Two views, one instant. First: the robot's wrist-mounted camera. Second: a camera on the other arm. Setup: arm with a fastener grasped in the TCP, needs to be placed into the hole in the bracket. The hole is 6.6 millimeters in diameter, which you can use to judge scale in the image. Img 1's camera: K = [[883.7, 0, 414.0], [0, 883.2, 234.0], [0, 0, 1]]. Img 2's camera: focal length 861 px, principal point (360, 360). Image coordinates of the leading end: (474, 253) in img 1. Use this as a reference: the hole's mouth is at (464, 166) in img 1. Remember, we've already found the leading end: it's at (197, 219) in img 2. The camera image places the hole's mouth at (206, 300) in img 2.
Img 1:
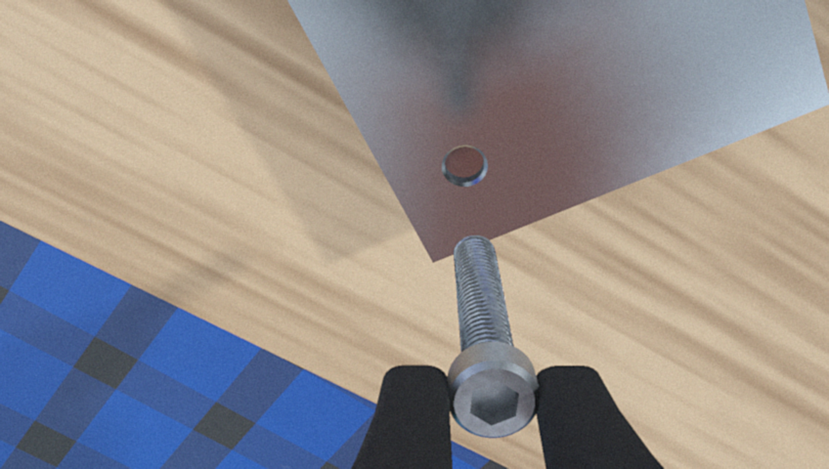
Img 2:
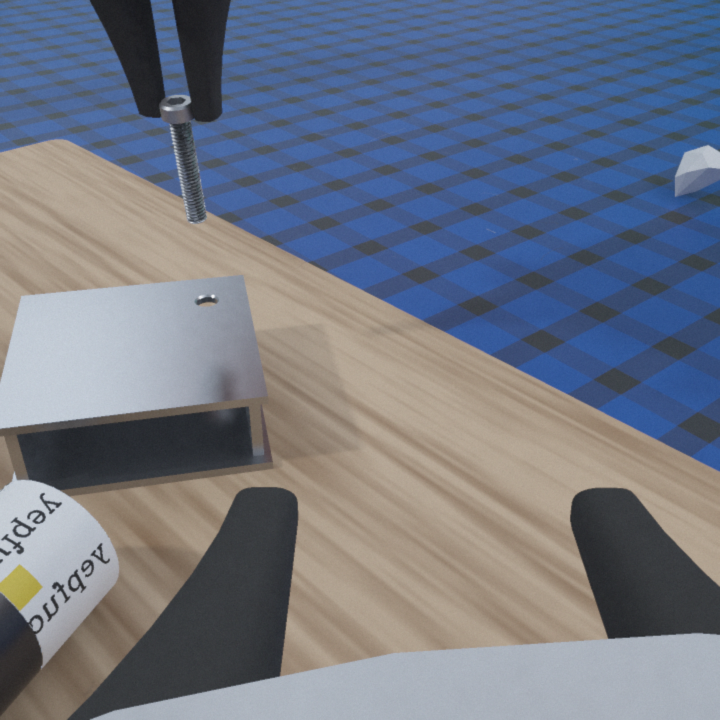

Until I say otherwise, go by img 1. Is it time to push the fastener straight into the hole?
No. Swing the fastener's rear end 7° away from the camera, pivoting on its leading end. Then guide it straight in.

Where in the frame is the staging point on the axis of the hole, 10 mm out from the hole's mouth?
(467, 194)

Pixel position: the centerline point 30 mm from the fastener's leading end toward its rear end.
(490, 370)

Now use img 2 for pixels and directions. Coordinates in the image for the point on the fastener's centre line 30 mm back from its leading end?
(180, 123)

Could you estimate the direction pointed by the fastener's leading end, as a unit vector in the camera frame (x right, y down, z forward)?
[0.03, 0.76, 0.65]

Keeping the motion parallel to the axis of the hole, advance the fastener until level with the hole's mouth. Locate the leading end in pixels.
(206, 300)

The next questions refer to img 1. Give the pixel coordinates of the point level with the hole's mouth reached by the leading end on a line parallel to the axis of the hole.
(466, 166)

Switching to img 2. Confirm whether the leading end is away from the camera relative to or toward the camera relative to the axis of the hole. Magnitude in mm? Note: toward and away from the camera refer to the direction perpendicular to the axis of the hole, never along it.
0 mm
